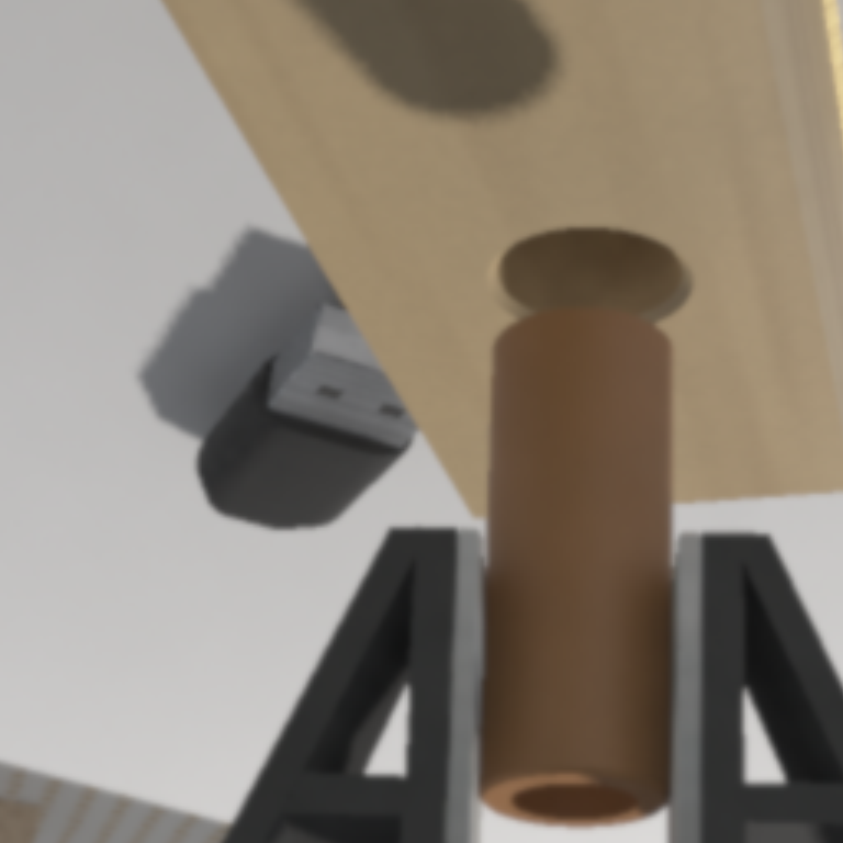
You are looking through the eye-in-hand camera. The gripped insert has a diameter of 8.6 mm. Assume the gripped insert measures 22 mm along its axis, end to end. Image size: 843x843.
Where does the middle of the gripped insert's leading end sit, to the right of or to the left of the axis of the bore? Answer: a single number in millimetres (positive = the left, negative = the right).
+0.3
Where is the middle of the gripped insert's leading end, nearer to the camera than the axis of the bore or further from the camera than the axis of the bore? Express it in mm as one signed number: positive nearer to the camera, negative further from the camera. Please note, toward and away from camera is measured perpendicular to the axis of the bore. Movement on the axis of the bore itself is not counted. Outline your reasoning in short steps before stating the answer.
Tip at (583, 353), bore at (589, 283)
Gap along the axis ≈ 8.0 mm
Pushed straight in, it lands at (586, 207)
Its miss has a component of 75.6 px nearer to the camera
Scale that way ≈ 10.75 px/mm
Offset = 75.6 / 10.75 = 7.0 mm
Answer: +7.0
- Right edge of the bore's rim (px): (682, 284)
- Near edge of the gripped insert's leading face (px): (583, 307)
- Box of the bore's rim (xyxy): [497, 232, 682, 330]
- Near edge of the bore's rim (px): (591, 232)
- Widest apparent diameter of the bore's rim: 185 px
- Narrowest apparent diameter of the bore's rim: 97 px
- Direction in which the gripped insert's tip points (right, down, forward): [0.02, -0.95, 0.31]
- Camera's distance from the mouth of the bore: 11.2 cm
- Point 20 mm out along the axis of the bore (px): (583, 644)
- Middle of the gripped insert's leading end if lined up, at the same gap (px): (587, 422)
